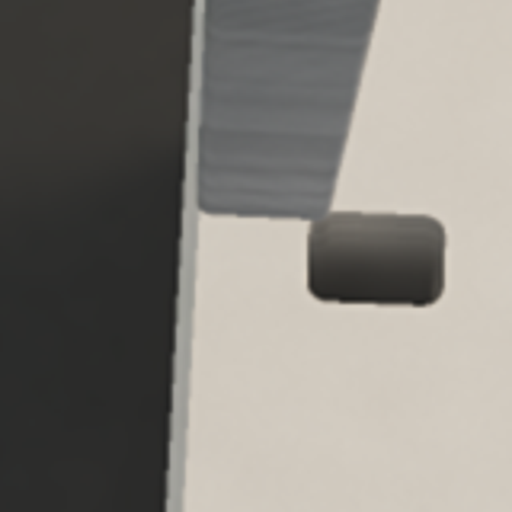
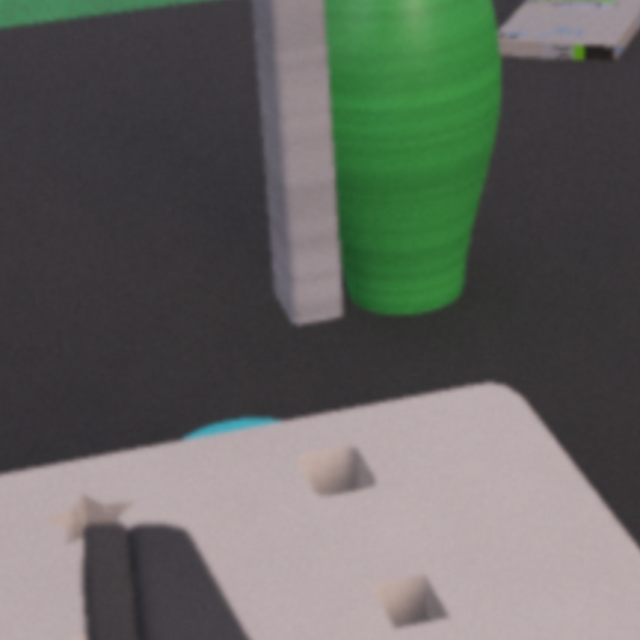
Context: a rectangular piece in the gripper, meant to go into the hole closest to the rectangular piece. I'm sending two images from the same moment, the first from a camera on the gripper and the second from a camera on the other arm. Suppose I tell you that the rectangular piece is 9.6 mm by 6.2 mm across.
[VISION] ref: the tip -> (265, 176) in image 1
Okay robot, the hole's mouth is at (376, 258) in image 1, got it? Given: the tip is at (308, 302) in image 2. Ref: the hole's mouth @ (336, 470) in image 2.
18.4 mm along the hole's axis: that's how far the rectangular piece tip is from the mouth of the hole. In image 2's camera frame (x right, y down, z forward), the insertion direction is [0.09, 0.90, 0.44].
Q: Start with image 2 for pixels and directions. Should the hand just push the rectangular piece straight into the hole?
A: No. Tilt the rectangular piece's back end 3.2° away from the viewer, pivoting on its tip. Move the rectangular piece 2 mm to the right and 8 mm toward the viewer. Then guide it straight in.
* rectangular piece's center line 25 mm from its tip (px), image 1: (283, 41)
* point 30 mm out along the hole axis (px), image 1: (392, 127)
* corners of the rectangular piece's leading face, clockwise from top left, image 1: (199, 130), (333, 137), (331, 221), (195, 214)
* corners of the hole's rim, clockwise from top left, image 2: (294, 455), (355, 443), (380, 486), (317, 498)
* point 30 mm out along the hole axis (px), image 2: (318, 239)
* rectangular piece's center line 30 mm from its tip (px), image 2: (292, 67)
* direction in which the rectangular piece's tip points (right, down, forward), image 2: [0.08, 0.87, 0.49]
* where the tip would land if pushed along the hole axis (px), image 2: (319, 437)
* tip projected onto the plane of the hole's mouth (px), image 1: (268, 251)
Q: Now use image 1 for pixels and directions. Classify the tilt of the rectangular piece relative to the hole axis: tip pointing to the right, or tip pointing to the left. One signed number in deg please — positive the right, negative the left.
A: -3.3
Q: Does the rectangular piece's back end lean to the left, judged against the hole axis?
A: no
